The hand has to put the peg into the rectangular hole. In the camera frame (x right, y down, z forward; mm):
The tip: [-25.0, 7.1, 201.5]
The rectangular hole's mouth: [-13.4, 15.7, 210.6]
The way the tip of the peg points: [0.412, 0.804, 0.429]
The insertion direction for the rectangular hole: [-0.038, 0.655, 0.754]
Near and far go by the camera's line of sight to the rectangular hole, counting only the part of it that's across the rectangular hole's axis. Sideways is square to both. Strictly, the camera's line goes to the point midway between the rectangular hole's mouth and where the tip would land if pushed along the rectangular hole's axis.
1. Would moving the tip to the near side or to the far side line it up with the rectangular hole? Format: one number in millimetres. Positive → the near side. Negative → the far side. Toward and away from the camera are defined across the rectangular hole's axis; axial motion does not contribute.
1.7
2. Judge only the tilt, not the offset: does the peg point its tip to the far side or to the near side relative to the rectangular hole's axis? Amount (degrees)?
near side, 24°
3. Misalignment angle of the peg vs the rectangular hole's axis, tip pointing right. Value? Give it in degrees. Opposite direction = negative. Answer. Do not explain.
24
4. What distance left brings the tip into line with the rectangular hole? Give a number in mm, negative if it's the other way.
-11.9
